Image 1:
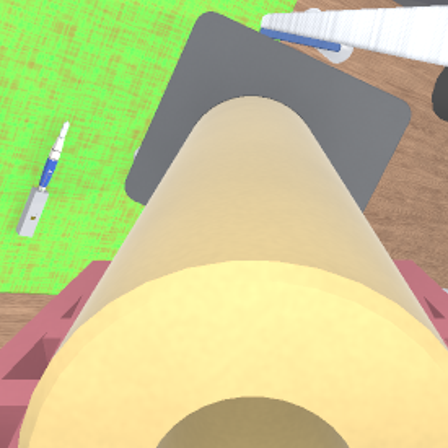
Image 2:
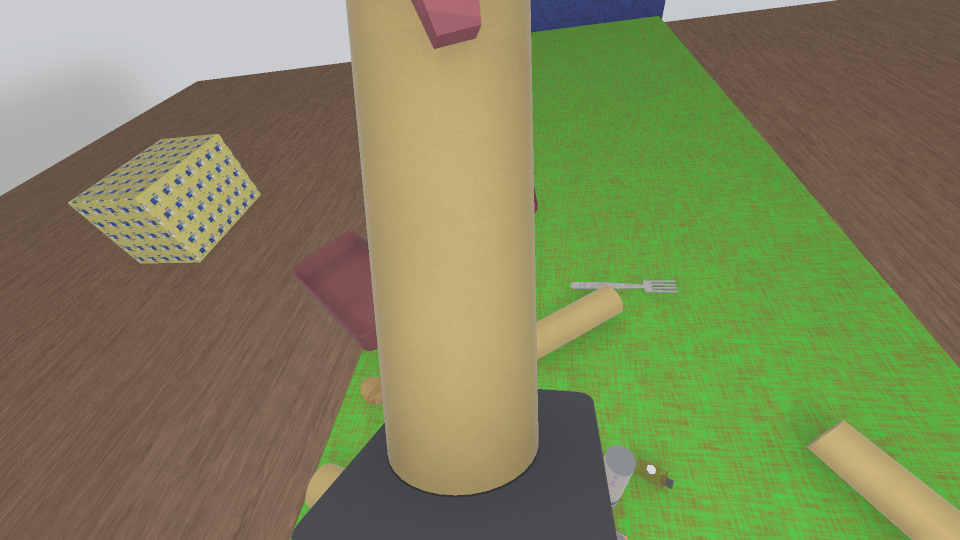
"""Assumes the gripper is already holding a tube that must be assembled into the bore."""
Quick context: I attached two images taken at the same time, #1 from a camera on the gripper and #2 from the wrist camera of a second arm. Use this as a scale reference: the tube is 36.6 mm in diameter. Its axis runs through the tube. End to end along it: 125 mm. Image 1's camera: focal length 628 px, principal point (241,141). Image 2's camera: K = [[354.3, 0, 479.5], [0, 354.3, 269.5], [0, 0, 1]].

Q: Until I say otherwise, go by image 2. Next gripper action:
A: It's lined up and straight, so guide it straight in.
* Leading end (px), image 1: (251,163)
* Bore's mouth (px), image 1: (250,163)
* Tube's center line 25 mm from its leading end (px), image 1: (251,185)
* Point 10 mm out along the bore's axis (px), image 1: (250,170)
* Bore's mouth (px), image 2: (463,438)
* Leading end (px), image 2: (463,437)
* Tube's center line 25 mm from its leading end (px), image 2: (458,340)
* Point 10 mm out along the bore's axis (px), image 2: (461,401)
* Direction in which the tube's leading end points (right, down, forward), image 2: [0.04, 0.99, 0.16]
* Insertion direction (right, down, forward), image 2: [0.03, 0.99, 0.14]
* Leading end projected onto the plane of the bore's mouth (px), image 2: (463,438)
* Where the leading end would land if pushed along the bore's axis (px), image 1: (251,163)
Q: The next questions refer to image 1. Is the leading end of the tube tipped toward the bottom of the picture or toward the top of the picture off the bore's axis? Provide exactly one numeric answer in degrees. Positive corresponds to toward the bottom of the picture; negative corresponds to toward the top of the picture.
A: -1
